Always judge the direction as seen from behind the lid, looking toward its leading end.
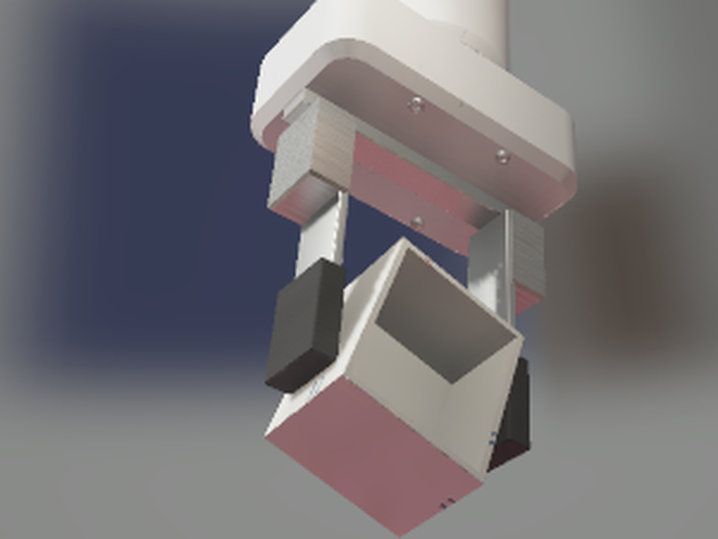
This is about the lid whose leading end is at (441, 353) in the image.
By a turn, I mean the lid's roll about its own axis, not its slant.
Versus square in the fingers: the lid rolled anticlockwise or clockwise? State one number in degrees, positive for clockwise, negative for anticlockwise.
-18
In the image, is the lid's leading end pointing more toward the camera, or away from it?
toward
